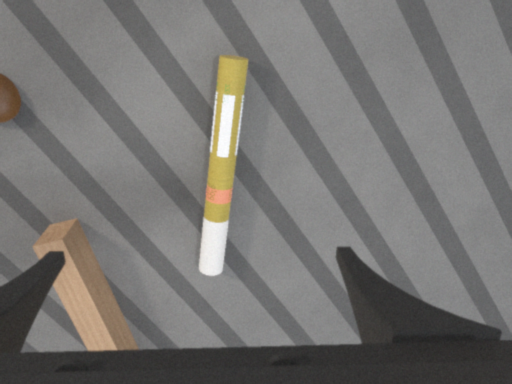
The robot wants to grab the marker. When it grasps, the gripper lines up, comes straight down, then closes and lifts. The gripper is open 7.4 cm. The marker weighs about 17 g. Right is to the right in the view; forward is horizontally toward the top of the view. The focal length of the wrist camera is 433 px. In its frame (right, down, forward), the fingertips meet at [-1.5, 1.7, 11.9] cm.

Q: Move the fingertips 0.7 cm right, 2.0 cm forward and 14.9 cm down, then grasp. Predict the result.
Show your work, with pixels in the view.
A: Open fingertips: [165, 80] and [295, 80]
Their height above the table: 0.6 cm
Way in: clear.
The fingers overlap it by 1.0 cm from their tips.
Width at the pads: 1.6 cm
Once gripped, the pads press on it about 5° from head-on.
Weight: about 17 g
Center of mass: [221, 174], 5.7 cm horizontally from the middle of where it's gripped
The pads can hold that.
Answer: It's held firmly, and lifts cleanly.

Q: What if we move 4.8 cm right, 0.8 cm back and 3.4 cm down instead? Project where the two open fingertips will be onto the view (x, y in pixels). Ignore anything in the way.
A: [242, 219] and [447, 216]

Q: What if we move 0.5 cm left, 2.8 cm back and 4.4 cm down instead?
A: [106, 255] and [295, 252]

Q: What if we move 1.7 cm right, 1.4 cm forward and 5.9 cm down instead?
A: [158, 140] and [349, 139]
